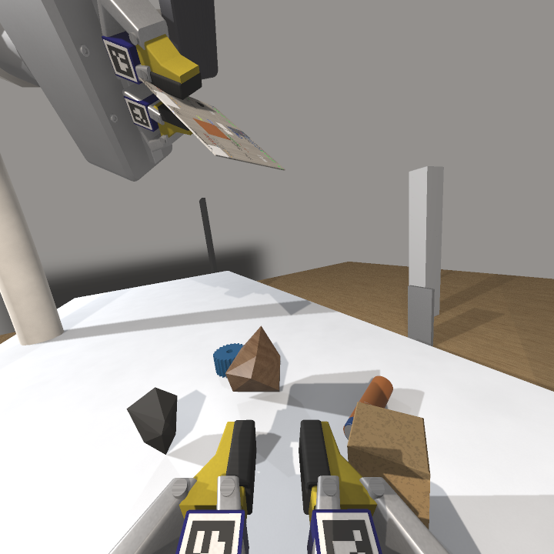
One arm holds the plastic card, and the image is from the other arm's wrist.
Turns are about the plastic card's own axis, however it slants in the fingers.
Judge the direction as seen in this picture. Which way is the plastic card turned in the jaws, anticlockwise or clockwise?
Clockwise
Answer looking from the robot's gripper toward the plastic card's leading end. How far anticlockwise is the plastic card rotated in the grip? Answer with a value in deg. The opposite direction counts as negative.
26.1
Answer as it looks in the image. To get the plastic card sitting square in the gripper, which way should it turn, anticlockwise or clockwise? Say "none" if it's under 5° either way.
Anticlockwise
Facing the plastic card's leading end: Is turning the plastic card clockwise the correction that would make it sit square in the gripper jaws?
No
